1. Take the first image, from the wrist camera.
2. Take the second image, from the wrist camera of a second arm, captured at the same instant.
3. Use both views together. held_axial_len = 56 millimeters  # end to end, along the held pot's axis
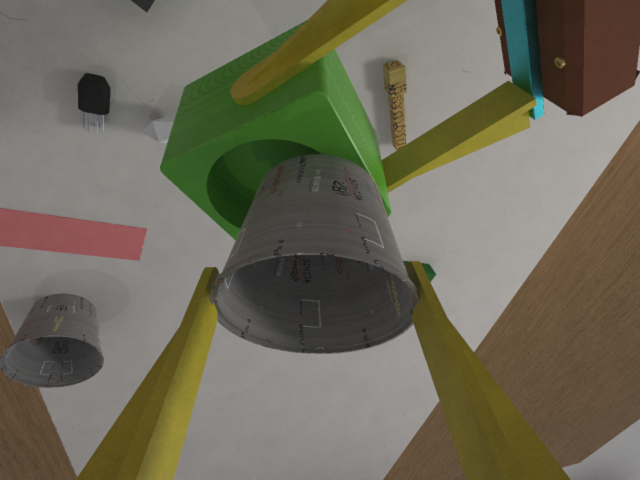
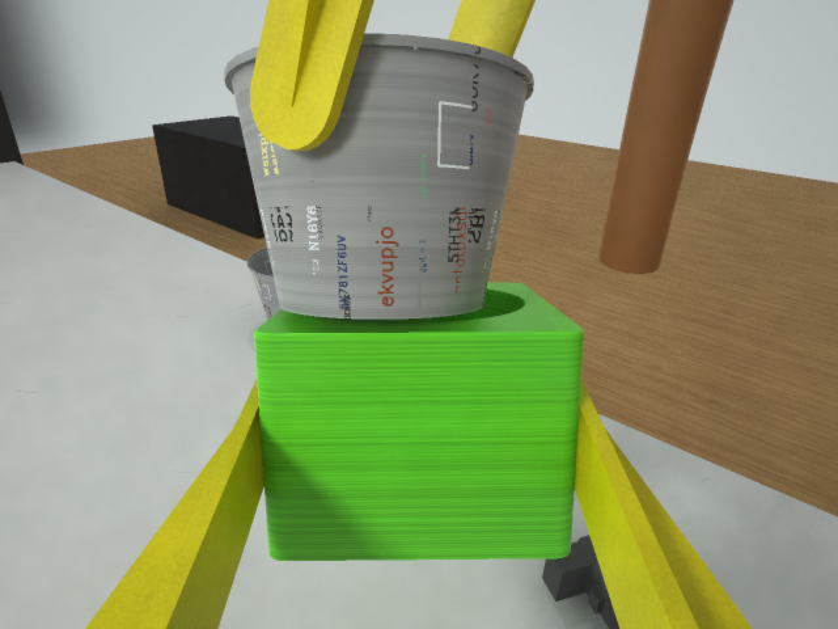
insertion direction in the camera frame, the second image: [0.00, 0.98, 0.20]
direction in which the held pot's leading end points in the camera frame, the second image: [-0.01, 0.99, 0.15]
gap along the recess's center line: 1.8 mm
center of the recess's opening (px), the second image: [423, 300]
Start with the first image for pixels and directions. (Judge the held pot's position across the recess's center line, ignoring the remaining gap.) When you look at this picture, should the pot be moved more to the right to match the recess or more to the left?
left
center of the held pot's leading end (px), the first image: [318, 201]
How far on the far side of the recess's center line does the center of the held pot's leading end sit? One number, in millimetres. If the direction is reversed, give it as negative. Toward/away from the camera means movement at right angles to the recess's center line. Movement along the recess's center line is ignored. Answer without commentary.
+2.4
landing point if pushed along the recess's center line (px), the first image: [318, 198]
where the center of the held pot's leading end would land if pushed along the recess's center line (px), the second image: [382, 310]
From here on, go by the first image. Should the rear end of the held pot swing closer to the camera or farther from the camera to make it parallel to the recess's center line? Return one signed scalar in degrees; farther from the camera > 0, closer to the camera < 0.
-1
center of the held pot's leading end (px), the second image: [382, 303]
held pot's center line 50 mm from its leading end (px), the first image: [315, 299]
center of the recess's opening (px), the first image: [276, 194]
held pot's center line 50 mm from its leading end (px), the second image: [382, 111]
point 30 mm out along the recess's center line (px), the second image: [423, 197]
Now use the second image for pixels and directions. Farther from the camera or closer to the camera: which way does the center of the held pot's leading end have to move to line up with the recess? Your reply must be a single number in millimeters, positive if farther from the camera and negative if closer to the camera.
+15.1
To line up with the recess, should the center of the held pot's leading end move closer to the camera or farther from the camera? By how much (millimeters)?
farther, 15.1 mm
